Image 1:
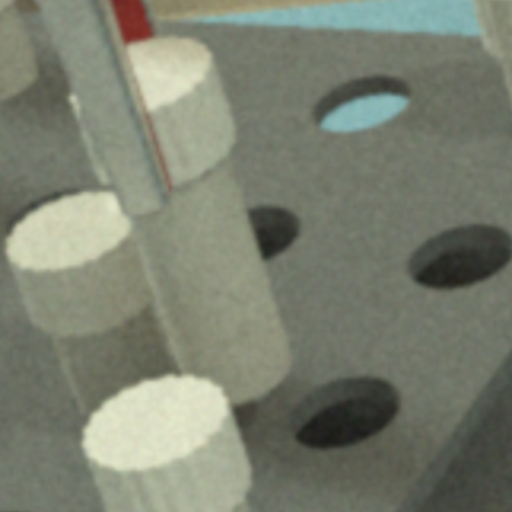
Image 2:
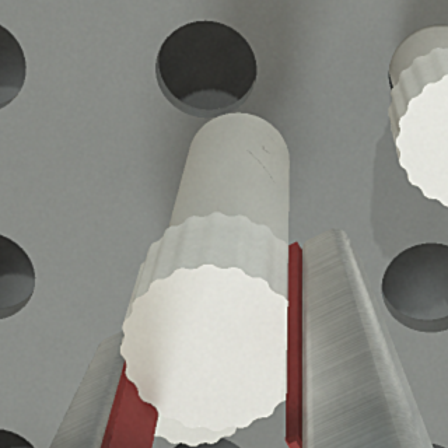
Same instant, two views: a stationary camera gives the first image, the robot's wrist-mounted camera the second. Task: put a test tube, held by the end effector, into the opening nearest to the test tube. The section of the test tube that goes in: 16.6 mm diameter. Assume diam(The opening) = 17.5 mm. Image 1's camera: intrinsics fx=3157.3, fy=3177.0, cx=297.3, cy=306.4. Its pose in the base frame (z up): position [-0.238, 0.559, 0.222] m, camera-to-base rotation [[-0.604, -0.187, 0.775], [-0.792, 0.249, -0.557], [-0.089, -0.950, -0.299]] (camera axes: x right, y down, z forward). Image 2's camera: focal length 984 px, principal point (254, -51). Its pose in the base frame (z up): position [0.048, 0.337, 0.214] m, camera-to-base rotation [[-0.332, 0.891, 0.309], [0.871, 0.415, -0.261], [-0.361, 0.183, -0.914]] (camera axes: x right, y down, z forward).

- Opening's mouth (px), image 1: (344, 412)
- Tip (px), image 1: (240, 376)
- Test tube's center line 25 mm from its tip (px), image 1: (194, 238)
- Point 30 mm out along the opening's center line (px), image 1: (292, 248)
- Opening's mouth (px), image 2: (206, 69)
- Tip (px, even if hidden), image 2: (239, 158)
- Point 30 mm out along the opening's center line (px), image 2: (187, 136)
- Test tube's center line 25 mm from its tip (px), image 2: (228, 231)
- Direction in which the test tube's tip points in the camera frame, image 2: [0.04, -0.20, 0.98]
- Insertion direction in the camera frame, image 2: [0.04, -0.20, 0.98]
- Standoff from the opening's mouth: 10 mm
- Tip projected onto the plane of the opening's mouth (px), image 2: (242, 135)
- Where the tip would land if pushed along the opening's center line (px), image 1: (258, 429)
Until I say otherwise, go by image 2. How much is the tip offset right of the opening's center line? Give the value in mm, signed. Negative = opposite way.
8
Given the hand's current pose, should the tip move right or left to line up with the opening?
Left
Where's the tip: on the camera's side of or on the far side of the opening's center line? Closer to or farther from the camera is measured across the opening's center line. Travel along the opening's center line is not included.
Far side
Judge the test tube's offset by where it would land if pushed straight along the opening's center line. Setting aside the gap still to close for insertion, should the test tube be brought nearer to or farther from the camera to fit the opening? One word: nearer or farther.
nearer
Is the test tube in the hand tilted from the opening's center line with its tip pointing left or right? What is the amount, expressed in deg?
0 degrees
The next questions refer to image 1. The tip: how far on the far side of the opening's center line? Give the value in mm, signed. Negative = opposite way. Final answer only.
3
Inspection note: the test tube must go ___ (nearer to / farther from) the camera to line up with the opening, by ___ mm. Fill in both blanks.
Nearer to, 3 mm
